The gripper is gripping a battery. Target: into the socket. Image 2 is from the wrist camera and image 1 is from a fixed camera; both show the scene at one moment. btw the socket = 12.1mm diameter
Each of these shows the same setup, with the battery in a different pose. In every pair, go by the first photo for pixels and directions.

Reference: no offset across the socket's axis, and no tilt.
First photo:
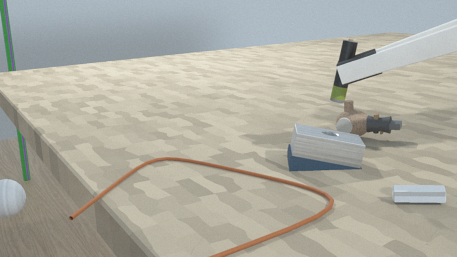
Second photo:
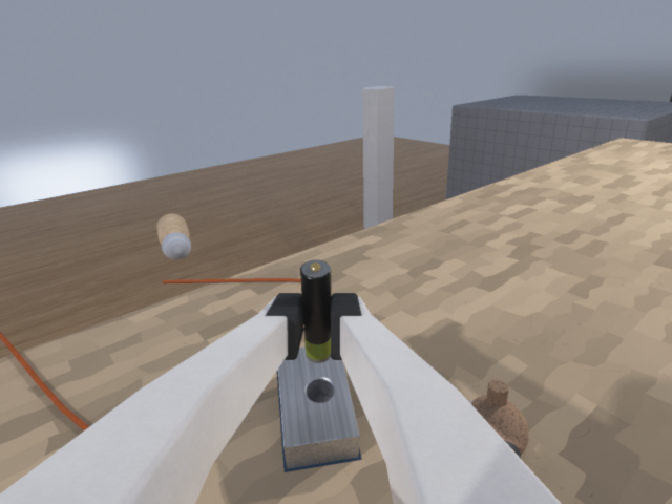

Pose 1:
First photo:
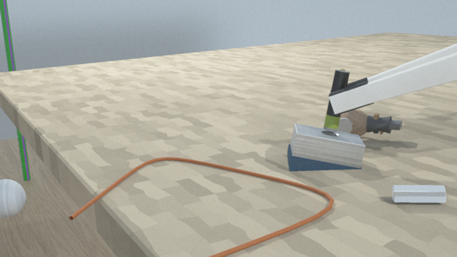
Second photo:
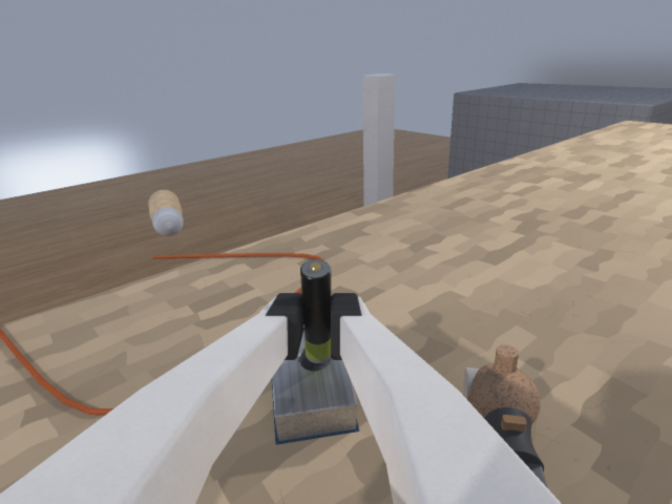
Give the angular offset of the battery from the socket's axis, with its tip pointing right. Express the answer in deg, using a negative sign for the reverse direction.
0.8
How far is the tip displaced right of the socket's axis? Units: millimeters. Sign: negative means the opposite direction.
-0.3
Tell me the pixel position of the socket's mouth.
[329, 133]

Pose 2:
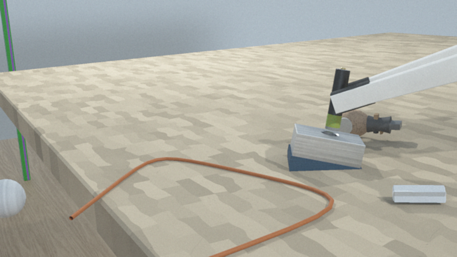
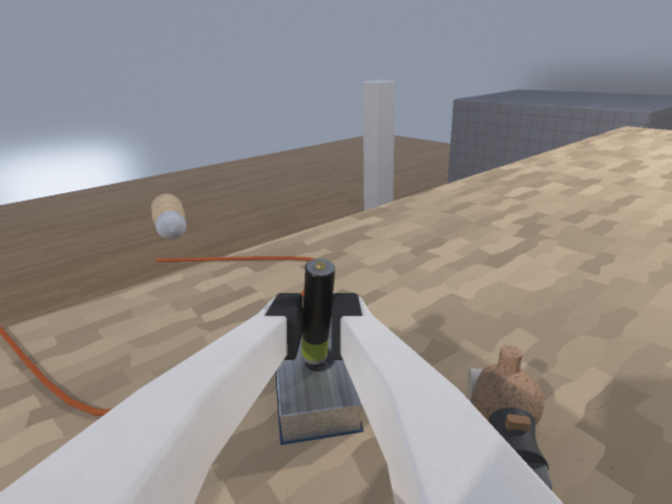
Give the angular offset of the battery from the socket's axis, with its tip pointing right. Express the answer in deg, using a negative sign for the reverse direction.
2.2
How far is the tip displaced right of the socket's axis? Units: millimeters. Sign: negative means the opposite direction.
0.9
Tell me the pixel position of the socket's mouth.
[329, 133]

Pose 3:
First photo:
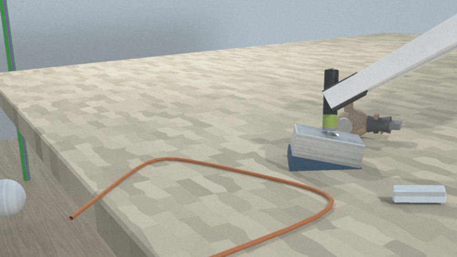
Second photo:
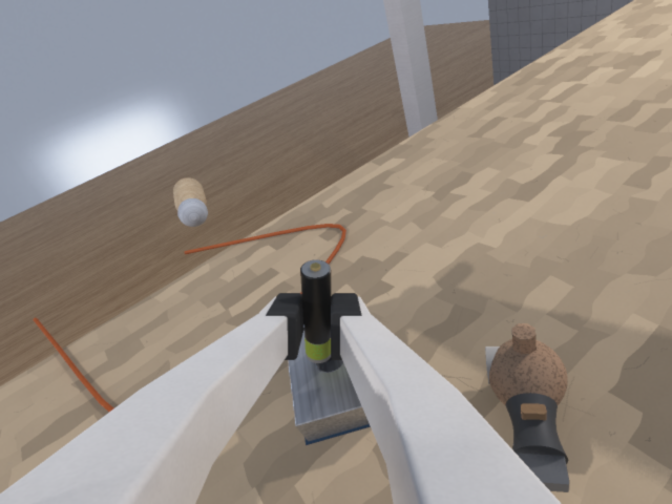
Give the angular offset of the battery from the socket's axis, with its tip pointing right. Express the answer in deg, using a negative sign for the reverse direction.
10.3
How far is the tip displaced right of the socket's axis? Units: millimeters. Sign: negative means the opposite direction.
-0.8
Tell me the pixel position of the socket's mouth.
[329, 133]

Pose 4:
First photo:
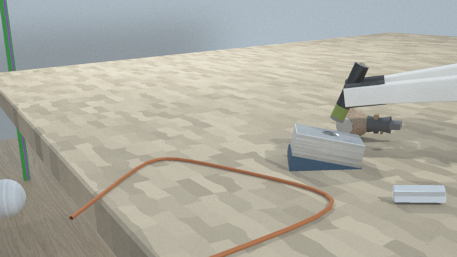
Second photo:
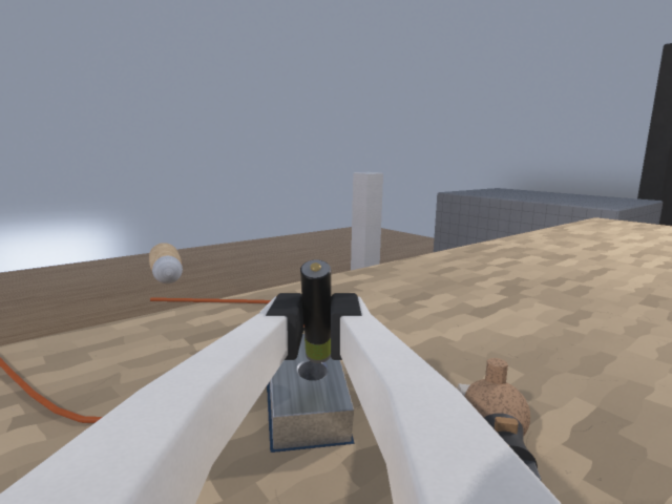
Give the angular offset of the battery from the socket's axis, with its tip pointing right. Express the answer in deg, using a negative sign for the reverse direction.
-11.7
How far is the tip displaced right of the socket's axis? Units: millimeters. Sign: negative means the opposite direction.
2.5
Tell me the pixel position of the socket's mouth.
[329, 133]
